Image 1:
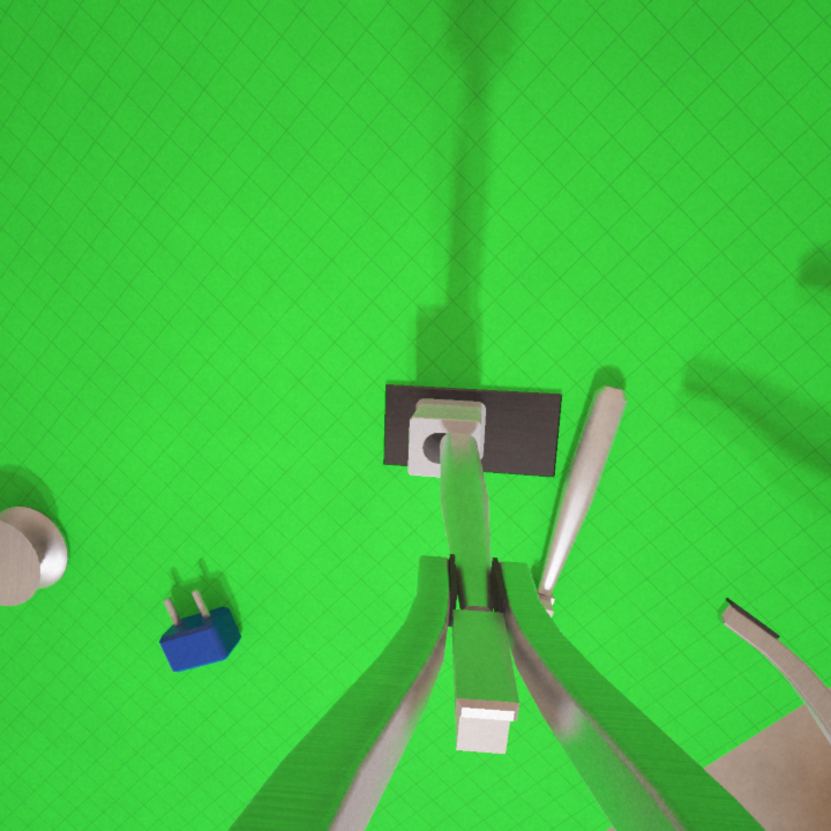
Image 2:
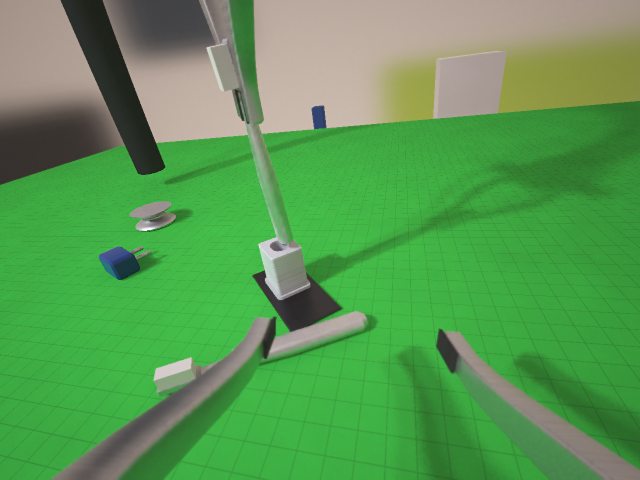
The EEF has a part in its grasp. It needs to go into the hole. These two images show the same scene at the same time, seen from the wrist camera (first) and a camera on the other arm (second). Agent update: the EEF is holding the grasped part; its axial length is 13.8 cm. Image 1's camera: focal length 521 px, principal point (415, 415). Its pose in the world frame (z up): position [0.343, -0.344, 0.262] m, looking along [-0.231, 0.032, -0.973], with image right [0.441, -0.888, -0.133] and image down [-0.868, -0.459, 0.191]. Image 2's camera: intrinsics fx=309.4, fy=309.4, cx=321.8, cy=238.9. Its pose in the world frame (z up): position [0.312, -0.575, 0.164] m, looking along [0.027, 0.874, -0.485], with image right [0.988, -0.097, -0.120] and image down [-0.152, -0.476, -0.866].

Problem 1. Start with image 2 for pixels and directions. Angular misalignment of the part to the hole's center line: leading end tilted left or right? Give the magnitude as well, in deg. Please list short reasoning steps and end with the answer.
Leading end at (286, 242)
50 mm back along its center line: (270, 186)
If it were straight, that would be at (274, 182)
The difference has a component of 4.9 px left
At about 1.43 px/mm, that's 4.9 / 1.43 = 3.4 mm
Its rear end leans asin(3.4 / 50) = 4° that way, so its leading end points right
Answer: right, 4 deg
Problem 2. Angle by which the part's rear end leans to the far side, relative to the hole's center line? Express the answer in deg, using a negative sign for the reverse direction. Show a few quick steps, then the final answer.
If it were straight, the part would be seen about 62° from end-on
It's seen about 55° from end-on
Its rear end leans 62 - 55 = 7° to the near side, so its leading end points to the far side
Answer: -7
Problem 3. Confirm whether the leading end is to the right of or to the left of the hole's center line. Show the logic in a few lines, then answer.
Leading end at (286, 242), hole at (279, 245)
Gap along the axis ≈ 4.0 mm
Pushed straight in, it lands at (287, 246)
Its miss has a component of 7.6 px right
Scale that way ≈ 1.25 px/mm
Offset = 7.6 / 1.25 = 6.1 mm
Answer: right
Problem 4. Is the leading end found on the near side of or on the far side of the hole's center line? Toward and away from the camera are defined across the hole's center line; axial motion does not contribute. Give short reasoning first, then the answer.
Image 2: leading end at (286, 242), hole at (279, 245)
Image 1: leading end at (458, 442), hole at (443, 448)
Let g be the gap along the axis, d the offset away from image 2's camera, and s the offset to the right in image 2
s ≈ 6.1 mm
In image 2 it looks 1.2 mm out along the axis: 0.88 g + 0.48 d - 0.01 s = 1.2
In image 1 it looks 5.1 mm across the axis (right is positive): -1.0 d + 0.06 s = 5.1
Solving: g = 4.0 mm, d = -4.7 mm
Answer: near side
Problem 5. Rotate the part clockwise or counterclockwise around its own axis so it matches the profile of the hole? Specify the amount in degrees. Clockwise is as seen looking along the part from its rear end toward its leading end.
counterclockwise, 1 deg
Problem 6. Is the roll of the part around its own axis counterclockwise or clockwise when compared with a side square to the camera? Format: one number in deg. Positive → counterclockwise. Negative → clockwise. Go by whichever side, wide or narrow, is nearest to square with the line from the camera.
15
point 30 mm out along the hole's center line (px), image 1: (437, 468)
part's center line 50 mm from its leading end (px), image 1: (463, 493)
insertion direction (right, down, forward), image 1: [0.13, -0.19, 0.97]
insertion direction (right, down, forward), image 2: [0.12, 0.87, 0.49]
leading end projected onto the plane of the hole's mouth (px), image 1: (458, 440)
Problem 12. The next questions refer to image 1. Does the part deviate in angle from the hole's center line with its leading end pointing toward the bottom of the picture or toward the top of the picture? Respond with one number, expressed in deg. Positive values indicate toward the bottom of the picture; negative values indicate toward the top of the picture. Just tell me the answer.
-6
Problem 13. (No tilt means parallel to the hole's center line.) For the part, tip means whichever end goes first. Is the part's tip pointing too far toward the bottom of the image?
No
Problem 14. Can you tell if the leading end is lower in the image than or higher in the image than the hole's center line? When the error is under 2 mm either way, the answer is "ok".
higher
